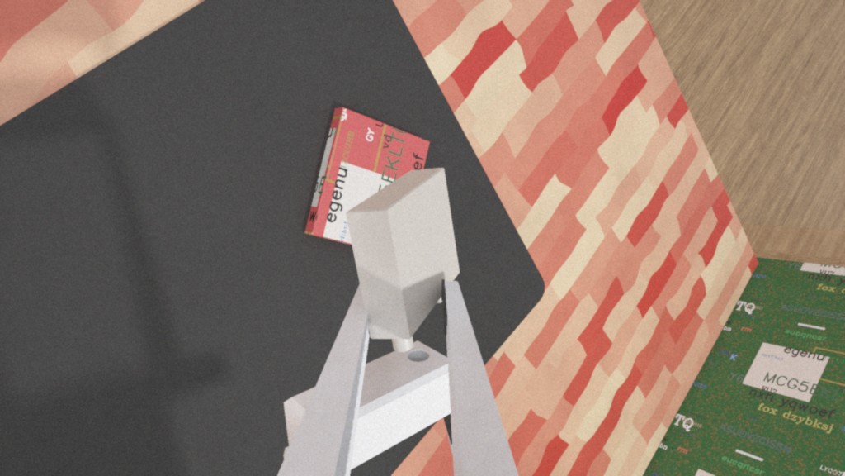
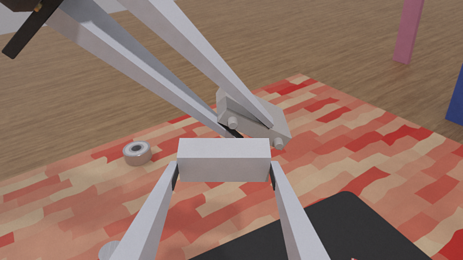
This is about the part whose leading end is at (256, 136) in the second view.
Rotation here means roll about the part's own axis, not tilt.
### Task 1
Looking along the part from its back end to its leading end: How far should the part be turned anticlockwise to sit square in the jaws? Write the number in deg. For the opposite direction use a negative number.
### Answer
19.2
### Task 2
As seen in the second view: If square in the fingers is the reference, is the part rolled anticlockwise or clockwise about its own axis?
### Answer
anticlockwise
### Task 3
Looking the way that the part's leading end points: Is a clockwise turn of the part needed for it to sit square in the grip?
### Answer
no
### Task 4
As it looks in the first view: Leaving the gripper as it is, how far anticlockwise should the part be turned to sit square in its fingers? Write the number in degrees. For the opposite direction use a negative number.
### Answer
19.2
